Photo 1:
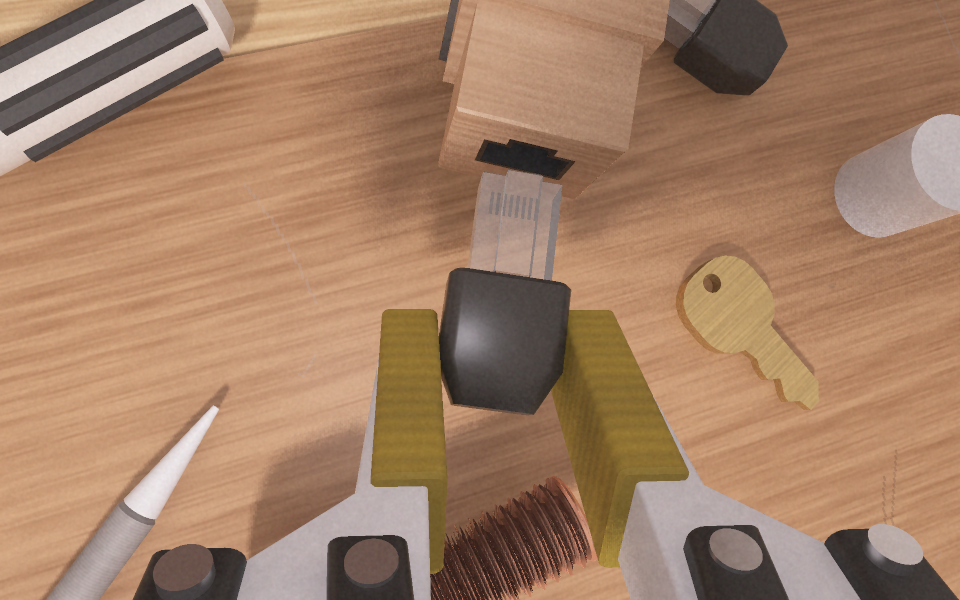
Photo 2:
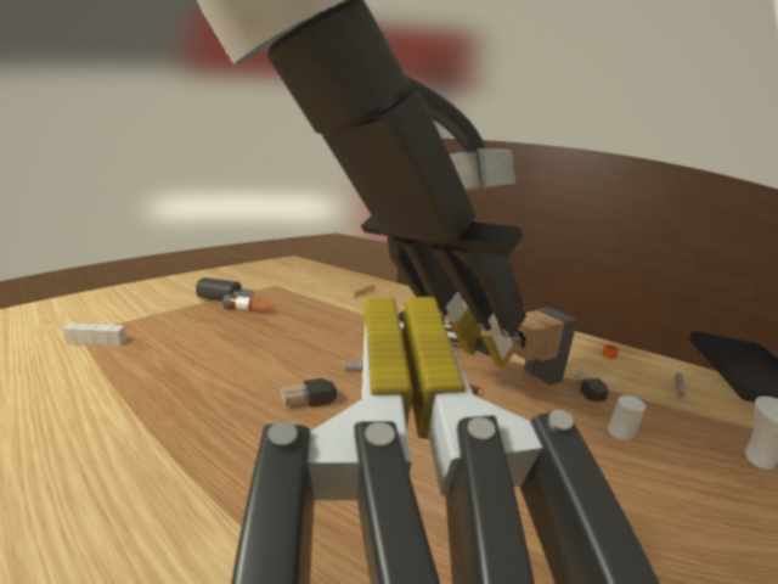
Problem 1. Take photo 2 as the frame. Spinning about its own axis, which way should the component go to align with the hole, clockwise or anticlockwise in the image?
It should go clockwise.
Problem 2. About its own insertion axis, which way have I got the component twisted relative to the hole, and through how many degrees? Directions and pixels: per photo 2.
Counterclockwise, through 4 degrees.
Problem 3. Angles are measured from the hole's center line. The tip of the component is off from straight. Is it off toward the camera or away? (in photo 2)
away
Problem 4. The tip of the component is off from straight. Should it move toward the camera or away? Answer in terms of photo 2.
toward
